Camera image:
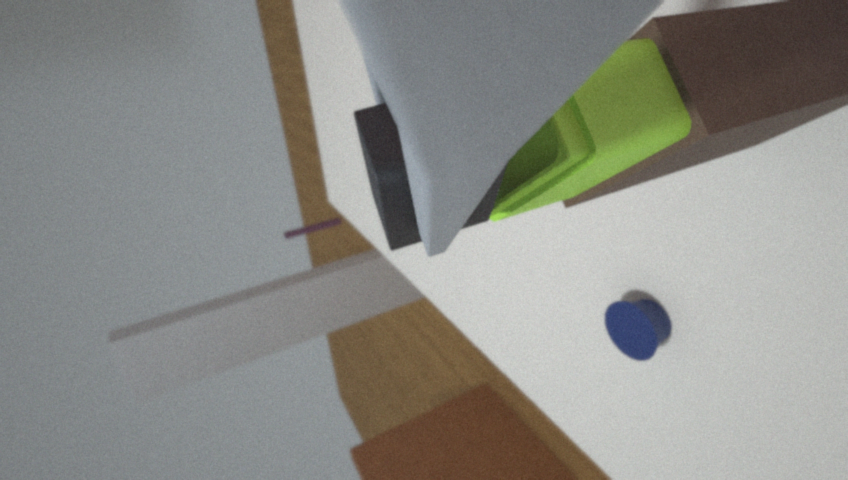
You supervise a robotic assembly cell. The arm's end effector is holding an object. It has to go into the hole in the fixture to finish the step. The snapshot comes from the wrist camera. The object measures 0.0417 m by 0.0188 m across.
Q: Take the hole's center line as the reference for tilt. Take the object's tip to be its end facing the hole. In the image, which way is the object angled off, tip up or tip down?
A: Tip up

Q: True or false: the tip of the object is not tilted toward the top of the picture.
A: False

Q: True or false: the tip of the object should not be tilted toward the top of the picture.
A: True

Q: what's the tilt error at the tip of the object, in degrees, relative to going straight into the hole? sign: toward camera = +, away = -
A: +16.6°

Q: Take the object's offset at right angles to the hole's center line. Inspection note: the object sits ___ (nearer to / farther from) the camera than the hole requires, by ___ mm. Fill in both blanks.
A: Nearer to, 3.6 mm

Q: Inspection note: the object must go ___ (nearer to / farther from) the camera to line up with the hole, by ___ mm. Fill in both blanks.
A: Farther from, 3.6 mm

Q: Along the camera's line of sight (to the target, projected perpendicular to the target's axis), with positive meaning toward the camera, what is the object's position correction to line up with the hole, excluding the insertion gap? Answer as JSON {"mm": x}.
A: {"mm": -3.6}
